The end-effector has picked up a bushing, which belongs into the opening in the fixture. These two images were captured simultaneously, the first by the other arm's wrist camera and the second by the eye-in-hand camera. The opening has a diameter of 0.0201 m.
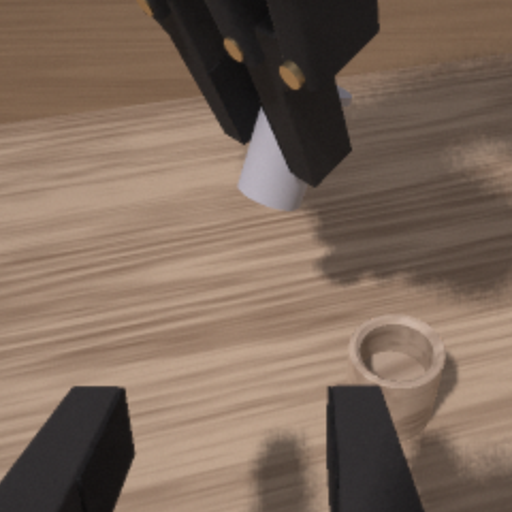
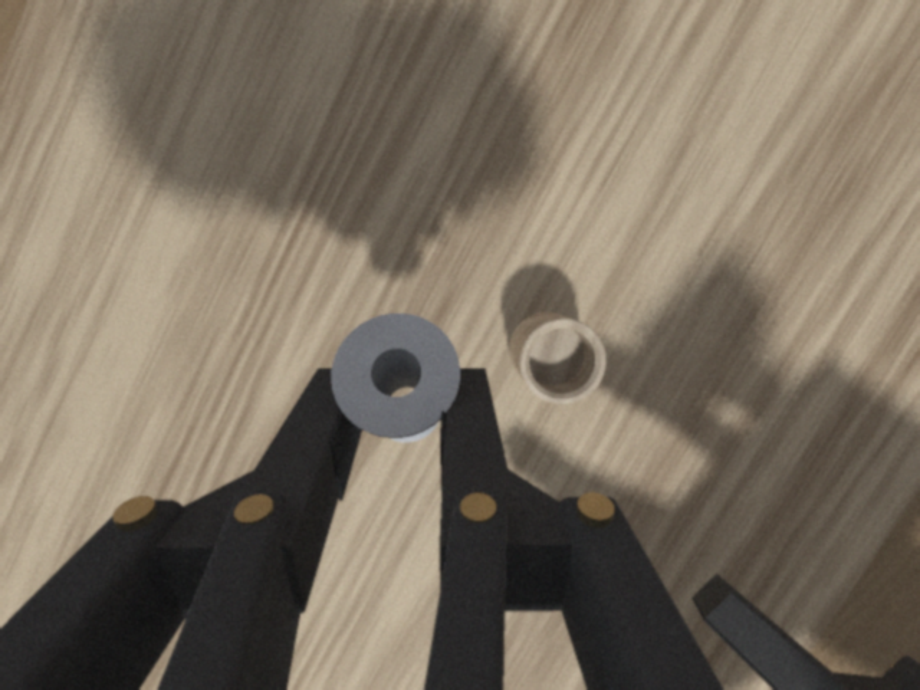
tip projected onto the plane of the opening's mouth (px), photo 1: (274, 276)
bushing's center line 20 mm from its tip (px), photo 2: (400, 385)
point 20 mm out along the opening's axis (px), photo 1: (405, 296)
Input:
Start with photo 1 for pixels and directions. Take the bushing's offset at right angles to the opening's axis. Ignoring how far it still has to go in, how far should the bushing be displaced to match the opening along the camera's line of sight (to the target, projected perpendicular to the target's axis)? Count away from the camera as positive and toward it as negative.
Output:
-27 mm
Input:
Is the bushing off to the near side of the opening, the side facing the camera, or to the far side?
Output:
far
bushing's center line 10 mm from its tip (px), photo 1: (281, 159)
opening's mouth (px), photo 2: (563, 362)
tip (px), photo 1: (269, 195)
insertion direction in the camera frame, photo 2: [-0.03, -0.13, 0.99]
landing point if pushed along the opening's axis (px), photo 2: (415, 380)
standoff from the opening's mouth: 29 mm
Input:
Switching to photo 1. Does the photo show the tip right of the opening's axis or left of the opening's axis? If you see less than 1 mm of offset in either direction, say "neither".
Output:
left
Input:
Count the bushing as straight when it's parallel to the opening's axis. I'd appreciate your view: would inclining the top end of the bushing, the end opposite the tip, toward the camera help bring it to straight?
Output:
Yes
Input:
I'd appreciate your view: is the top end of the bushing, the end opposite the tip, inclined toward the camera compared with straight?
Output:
No
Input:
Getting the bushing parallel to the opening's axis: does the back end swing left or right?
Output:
left
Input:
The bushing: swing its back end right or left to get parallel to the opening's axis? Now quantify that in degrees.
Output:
19.0 degrees left
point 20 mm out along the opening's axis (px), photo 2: (581, 375)
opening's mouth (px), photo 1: (397, 348)
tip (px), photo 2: (407, 406)
